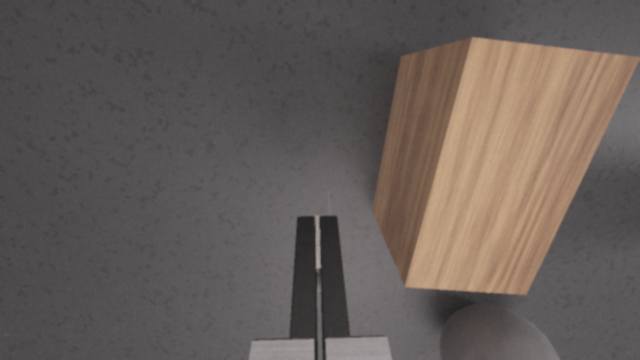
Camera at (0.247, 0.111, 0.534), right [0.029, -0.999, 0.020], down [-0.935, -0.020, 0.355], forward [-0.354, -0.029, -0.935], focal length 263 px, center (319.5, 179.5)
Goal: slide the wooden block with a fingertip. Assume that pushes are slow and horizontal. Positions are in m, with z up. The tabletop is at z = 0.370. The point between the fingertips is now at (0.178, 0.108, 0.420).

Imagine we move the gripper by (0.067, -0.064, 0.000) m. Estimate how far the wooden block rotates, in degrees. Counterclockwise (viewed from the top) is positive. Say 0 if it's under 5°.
-22

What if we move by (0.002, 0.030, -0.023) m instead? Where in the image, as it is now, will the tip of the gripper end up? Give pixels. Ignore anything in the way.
(265, 202)

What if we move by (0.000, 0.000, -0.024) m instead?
(317, 205)

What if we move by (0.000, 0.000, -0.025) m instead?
(316, 205)

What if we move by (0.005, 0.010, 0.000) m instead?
(297, 218)

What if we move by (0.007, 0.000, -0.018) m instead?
(317, 199)

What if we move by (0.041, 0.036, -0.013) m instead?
(246, 139)
